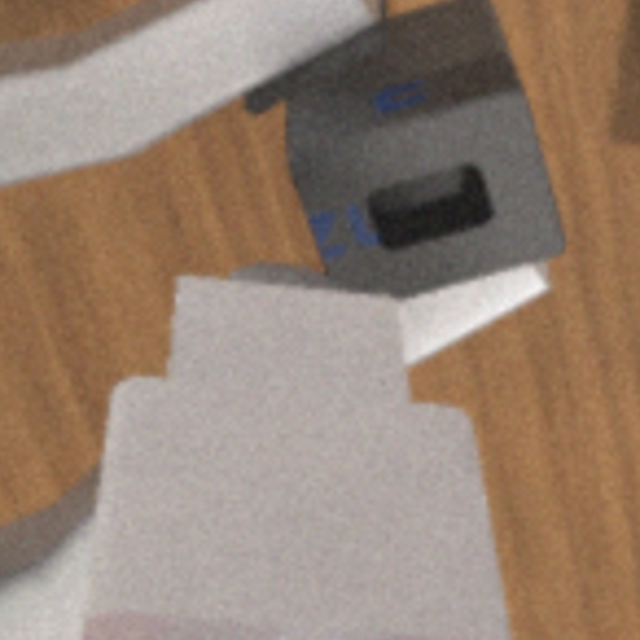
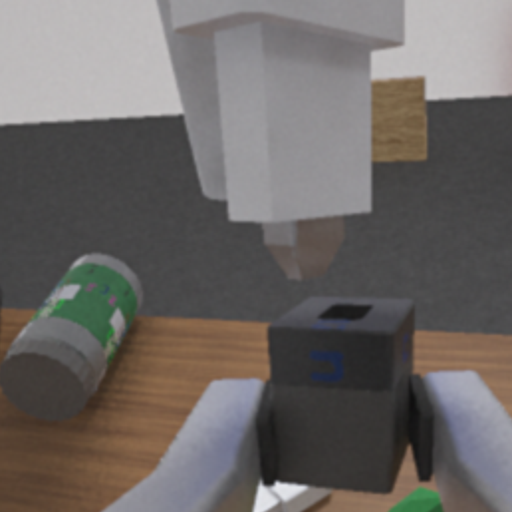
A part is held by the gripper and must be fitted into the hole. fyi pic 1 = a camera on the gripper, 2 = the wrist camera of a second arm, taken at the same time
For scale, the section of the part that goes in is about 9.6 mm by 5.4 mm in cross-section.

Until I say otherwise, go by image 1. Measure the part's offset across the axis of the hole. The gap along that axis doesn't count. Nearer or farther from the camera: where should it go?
nearer

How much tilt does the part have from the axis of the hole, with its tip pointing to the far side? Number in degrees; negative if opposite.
0

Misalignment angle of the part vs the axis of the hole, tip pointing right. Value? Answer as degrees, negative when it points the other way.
0

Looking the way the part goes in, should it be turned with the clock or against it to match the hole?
Against it

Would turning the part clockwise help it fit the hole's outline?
No.

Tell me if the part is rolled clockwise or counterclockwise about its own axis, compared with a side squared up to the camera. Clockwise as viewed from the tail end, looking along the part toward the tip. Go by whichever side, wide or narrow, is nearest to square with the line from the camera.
Clockwise
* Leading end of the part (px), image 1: [281, 275]
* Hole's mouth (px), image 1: [430, 207]
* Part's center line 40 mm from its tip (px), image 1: [288, 598]
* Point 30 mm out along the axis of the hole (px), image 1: [468, 407]
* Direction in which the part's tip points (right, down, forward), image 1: [-0.02, -0.50, 0.86]
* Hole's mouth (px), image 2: [346, 311]
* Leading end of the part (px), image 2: [306, 276]
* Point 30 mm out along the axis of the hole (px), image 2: [342, 83]
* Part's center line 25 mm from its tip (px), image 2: [297, 46]
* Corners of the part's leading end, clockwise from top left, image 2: [287, 278], [310, 273], [325, 275], [302, 280]
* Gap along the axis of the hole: 7 mm
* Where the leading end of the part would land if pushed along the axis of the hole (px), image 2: [308, 333]
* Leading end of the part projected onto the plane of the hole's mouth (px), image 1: [280, 233]
